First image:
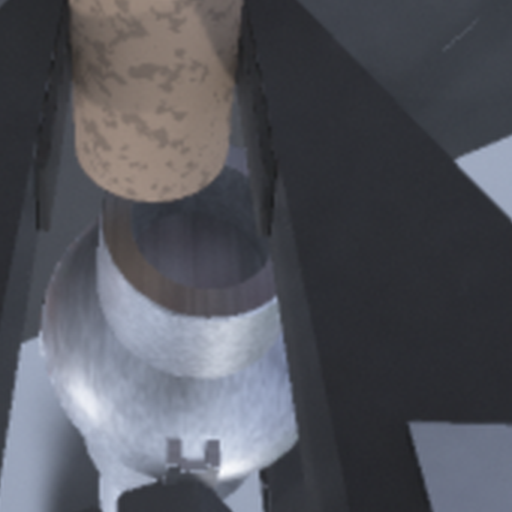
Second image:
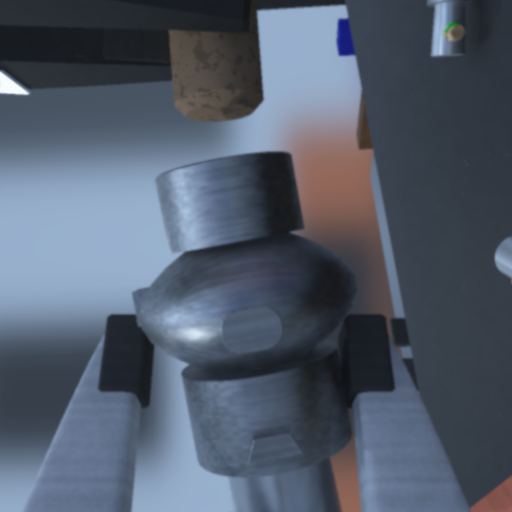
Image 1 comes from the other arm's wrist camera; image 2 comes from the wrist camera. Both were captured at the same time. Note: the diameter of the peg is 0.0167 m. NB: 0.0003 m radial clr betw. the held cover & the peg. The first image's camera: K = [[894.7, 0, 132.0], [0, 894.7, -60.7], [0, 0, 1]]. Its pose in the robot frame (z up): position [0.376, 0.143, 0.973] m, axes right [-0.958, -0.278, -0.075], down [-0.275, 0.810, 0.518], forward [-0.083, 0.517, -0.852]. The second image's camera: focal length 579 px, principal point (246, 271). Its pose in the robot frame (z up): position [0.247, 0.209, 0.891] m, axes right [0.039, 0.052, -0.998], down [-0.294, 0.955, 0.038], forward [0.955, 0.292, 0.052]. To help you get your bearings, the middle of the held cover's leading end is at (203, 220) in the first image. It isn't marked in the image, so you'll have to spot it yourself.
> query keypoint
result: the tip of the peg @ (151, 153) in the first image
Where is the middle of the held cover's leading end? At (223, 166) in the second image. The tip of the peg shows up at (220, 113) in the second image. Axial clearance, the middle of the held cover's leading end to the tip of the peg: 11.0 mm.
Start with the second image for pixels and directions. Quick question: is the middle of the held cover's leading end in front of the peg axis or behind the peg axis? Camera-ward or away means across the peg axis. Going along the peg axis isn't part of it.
in front
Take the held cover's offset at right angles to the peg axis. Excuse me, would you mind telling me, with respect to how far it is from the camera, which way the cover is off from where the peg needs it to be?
Too near the camera
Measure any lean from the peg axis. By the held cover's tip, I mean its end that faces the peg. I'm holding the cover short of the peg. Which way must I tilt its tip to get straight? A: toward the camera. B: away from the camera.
B
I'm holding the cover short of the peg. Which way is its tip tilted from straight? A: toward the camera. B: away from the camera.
A
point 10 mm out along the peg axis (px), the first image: (149, 214)
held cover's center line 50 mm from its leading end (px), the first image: (173, 407)
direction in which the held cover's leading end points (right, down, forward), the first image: [0.04, -0.77, -0.64]
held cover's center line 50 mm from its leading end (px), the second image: (273, 440)
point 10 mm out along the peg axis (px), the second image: (224, 167)
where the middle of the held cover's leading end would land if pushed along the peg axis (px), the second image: (218, 104)
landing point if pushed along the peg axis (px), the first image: (208, 155)
